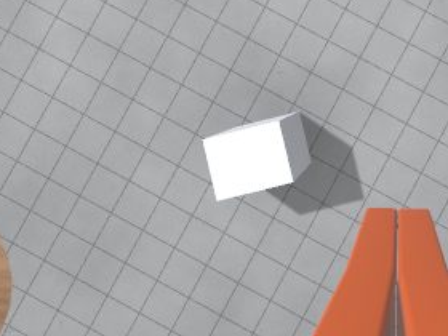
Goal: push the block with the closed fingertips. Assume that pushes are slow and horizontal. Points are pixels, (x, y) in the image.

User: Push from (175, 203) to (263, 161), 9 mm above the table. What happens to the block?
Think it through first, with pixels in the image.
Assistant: In the image, it goes mostly right.
The center of mass is at (261, 152). Projected to the push's height, it's at (267, 148).
The push's line passes below the center of mass.
Pushing right, below the center of mass, turns it counterclockwise.
Answer: It slides, and turns counterclockwise by about 20° (seen from above).
